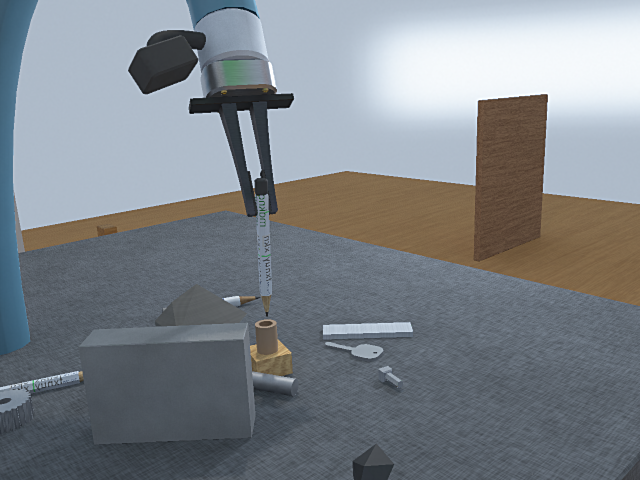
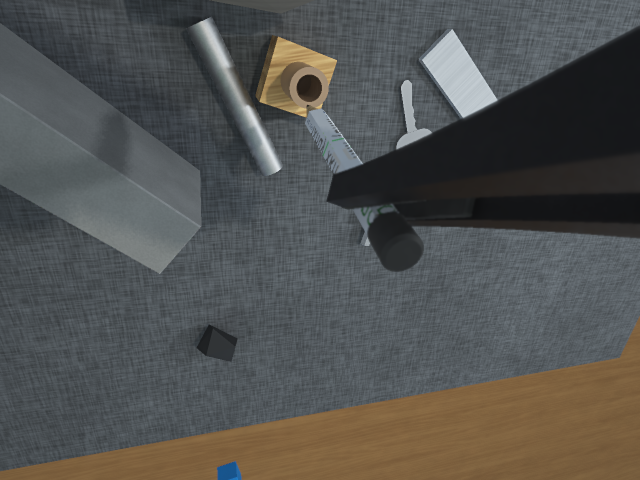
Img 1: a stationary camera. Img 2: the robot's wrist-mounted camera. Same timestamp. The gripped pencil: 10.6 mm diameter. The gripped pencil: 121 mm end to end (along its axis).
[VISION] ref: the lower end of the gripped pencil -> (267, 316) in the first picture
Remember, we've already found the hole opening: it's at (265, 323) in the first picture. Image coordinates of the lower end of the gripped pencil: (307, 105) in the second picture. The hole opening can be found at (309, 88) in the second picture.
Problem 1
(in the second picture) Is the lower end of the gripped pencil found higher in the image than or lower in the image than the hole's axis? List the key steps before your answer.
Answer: Leading end at (307, 105), hole at (309, 88)
Gap along the axis ≈ 9.0 mm
Pushed straight in, it lands at (303, 102)
Its miss has a component of 13.7 px down in the image
Scale that way ≈ 2.21 px/mm
Offset = 13.7 / 2.21 = 6.2 mm
Final answer: Lower
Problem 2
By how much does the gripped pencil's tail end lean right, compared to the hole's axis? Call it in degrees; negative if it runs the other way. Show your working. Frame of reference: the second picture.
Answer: Leading end at (307, 105)
50 mm back along its center line: (332, 144)
If it were straight, that would be at (338, 131)
The difference has a component of 5.8 px left
At about 2.68 px/mm, that's 5.8 / 2.68 = 2.2 mm
Its tail end leans asin(2.2 / 50) = 3° that way, so its leading end points right
Final answer: -3
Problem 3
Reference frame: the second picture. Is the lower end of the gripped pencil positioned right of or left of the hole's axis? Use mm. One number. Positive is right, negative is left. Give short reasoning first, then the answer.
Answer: Leading end at (307, 105), hole at (309, 88)
Gap along the axis ≈ 9.0 mm
Pushed straight in, it lands at (303, 102)
Its miss has a component of 6.1 px left
Scale that way ≈ 2.07 px/mm
Offset = 6.1 / 2.07 = 2.9 mm
Final answer: -2.9
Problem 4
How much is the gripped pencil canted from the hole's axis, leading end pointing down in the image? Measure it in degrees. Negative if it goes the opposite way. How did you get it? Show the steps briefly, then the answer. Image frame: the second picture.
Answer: Leading end at (307, 105)
50 mm back along its center line: (332, 144)
If it were straight, that would be at (338, 131)
The difference has a component of 12.8 px down in the image
At about 2.77 px/mm, that's 12.8 / 2.77 = 4.6 mm
Its tail end leans asin(4.6 / 50) = 5° that way, so its leading end points up in the image
Final answer: -5
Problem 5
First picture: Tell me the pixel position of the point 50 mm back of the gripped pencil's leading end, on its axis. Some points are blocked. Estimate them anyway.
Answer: (264, 262)
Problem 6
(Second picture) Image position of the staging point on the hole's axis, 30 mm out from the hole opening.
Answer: (325, 99)
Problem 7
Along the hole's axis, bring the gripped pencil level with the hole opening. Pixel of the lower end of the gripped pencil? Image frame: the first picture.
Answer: (267, 326)
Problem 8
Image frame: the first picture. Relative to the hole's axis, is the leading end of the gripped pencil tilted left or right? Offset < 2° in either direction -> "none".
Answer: none
